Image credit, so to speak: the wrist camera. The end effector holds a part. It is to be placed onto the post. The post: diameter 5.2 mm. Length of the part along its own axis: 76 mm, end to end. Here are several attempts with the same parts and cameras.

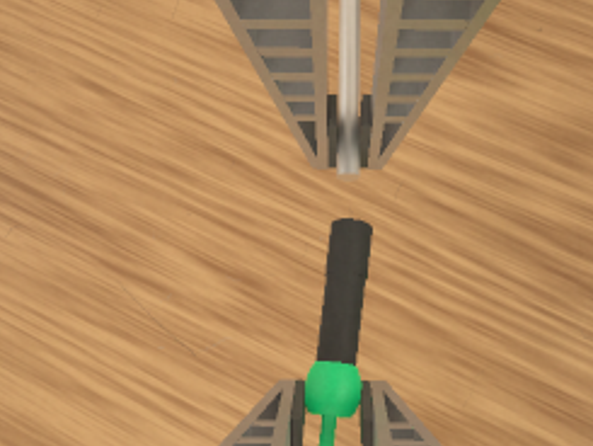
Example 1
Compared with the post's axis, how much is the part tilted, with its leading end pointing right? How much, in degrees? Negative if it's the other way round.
+6

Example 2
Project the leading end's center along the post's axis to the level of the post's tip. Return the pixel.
(352, 177)

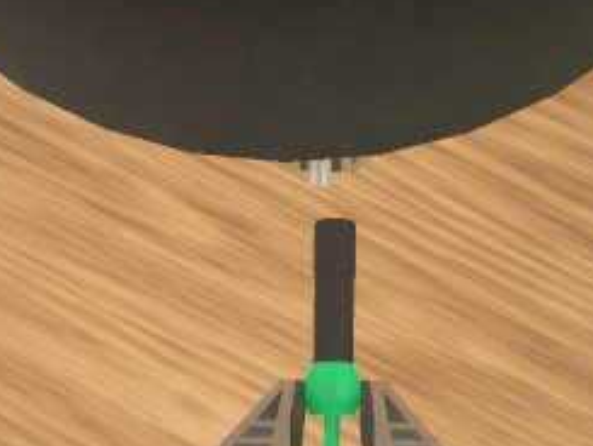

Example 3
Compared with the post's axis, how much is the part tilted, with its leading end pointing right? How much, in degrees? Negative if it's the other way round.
0

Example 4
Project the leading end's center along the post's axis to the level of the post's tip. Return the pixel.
(335, 187)

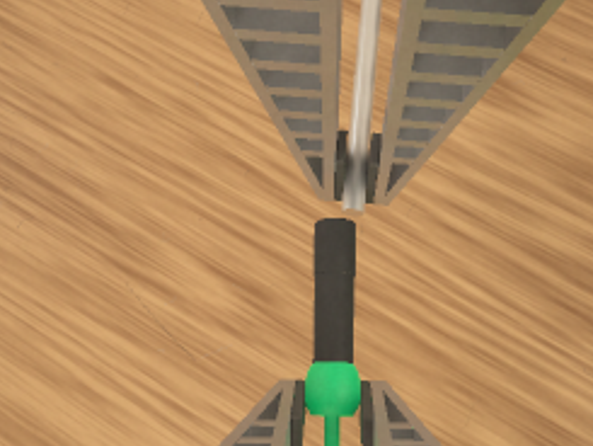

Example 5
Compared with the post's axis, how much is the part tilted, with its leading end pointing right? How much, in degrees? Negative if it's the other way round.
-4

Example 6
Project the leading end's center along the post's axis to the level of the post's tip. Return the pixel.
(336, 210)

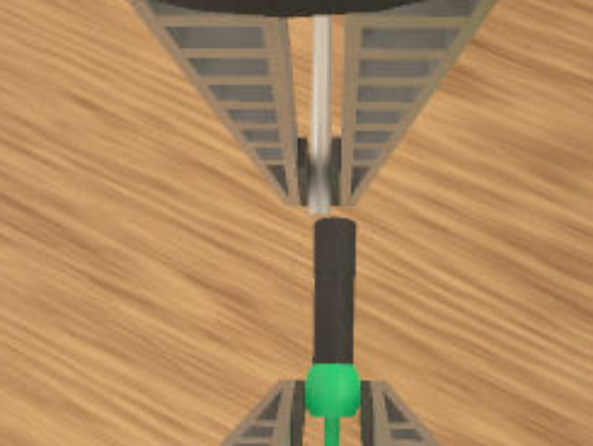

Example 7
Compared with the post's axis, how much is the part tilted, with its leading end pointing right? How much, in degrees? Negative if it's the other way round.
0

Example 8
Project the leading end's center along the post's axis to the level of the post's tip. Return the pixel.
(335, 211)

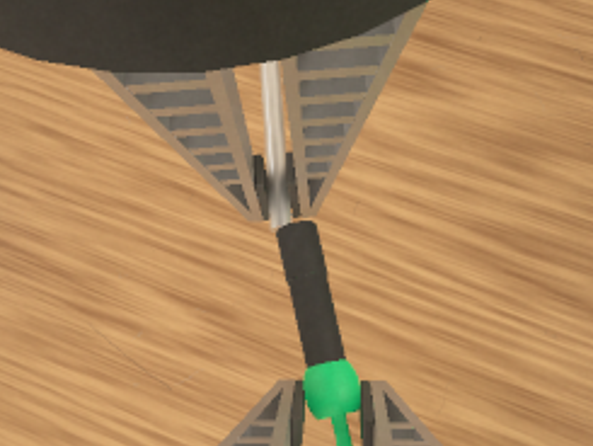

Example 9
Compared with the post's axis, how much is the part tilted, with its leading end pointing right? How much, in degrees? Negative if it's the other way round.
-8

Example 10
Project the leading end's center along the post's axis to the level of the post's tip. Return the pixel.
(295, 219)

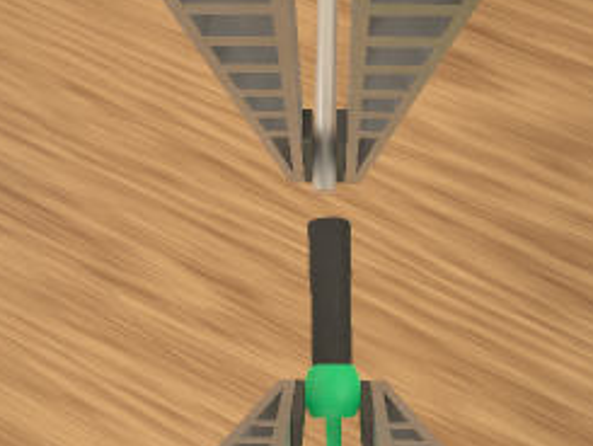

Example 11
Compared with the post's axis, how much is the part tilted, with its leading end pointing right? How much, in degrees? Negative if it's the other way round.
-2

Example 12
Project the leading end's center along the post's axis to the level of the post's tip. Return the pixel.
(329, 193)

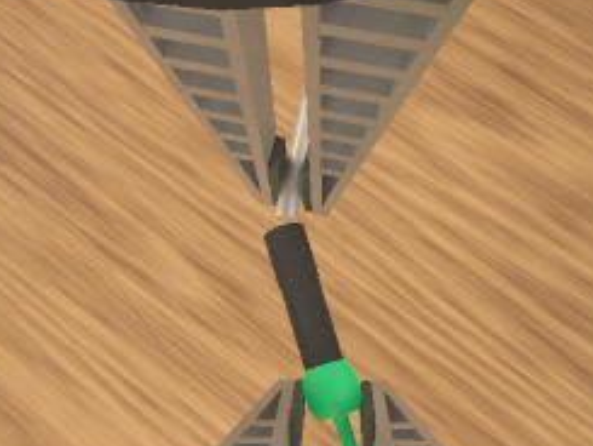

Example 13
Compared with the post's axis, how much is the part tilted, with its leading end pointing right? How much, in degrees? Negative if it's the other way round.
-28

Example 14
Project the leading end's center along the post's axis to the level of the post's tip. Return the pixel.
(286, 218)

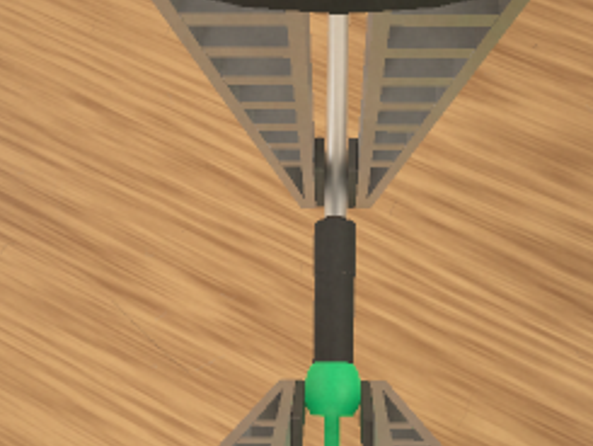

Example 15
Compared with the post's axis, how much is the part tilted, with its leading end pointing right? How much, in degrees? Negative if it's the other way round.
0

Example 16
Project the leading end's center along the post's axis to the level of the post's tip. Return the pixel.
(335, 218)
